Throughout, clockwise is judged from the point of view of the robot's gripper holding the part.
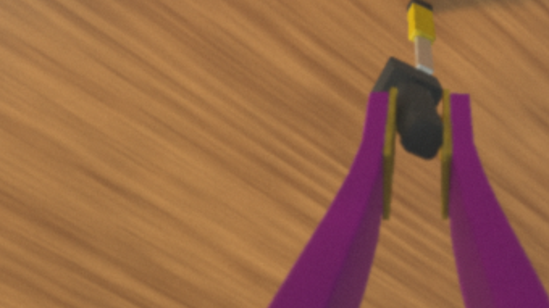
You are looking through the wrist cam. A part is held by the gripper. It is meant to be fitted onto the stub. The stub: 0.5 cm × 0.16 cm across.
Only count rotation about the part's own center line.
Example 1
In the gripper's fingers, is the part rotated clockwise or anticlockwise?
Clockwise

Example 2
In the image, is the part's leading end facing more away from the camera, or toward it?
Away
